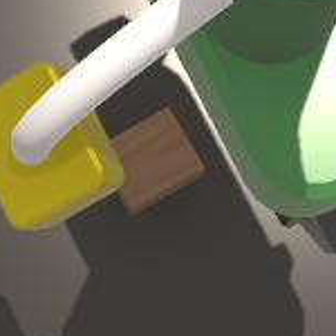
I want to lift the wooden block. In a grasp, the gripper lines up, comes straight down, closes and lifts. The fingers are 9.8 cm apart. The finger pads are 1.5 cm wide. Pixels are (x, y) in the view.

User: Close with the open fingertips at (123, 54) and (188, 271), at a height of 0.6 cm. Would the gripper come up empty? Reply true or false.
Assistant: false
